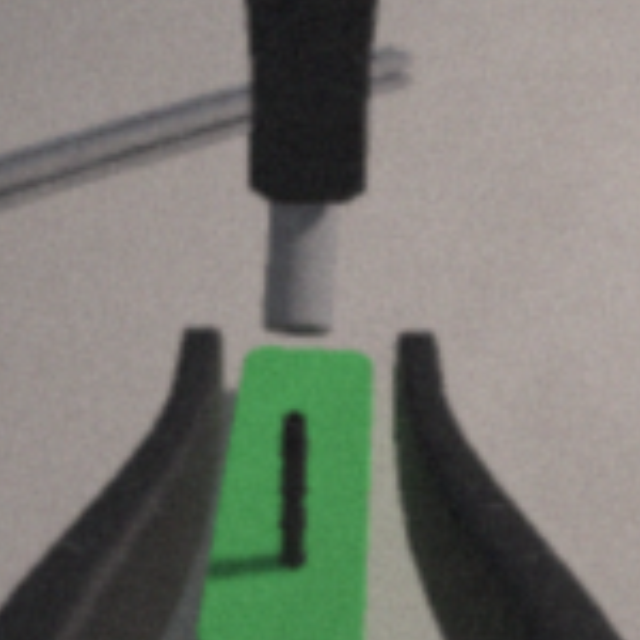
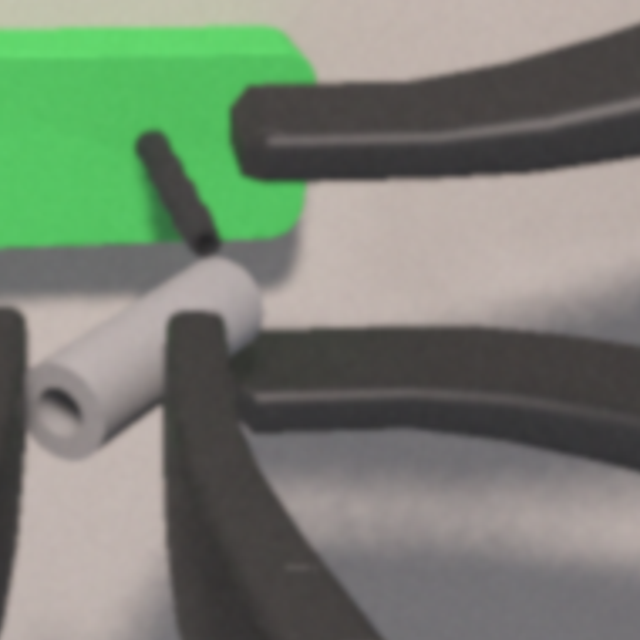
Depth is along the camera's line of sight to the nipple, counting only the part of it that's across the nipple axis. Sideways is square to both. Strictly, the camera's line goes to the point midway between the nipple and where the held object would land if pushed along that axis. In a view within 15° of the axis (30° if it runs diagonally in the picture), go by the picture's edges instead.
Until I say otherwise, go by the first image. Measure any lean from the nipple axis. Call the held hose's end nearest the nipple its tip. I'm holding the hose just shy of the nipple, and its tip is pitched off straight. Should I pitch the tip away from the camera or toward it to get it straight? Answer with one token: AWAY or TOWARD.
AWAY

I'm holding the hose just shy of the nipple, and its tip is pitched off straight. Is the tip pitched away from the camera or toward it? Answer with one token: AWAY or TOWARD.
TOWARD

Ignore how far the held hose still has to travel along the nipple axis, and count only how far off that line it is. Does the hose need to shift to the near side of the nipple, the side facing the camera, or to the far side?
near

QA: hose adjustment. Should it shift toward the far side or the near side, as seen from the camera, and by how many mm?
Near side, 1 mm

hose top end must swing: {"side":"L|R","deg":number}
{"side":"L","deg":2}

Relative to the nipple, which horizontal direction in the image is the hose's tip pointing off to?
Left
